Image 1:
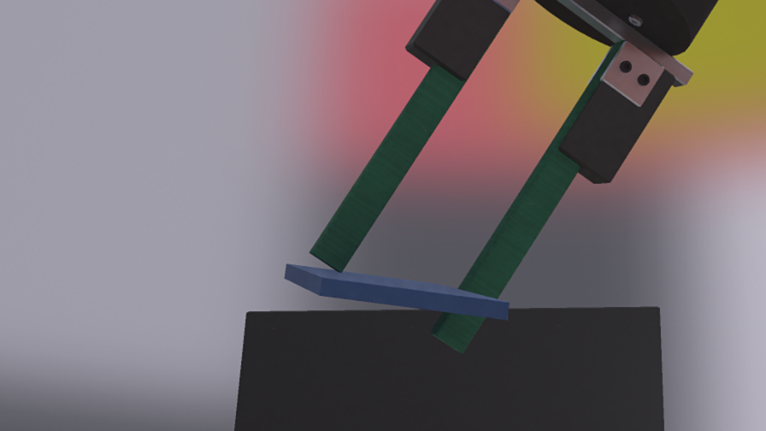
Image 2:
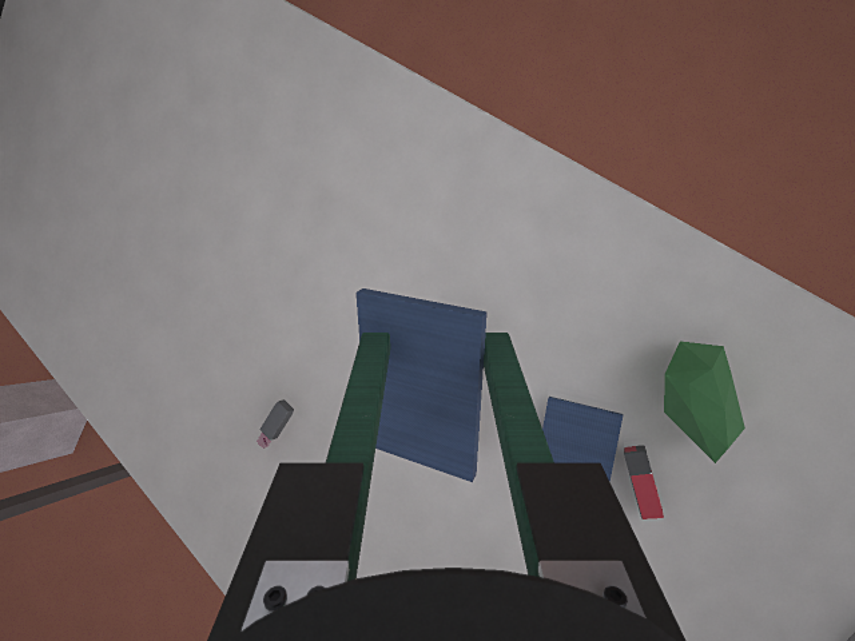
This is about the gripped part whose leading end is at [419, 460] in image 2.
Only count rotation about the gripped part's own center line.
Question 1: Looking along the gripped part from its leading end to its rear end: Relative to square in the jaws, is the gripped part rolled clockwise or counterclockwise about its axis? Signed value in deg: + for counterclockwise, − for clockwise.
+26
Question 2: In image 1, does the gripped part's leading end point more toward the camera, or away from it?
toward
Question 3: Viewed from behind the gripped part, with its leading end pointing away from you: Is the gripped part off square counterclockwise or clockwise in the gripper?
clockwise
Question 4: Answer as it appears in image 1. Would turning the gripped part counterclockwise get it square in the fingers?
no
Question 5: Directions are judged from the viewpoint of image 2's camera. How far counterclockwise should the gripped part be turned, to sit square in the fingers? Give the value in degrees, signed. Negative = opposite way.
+26
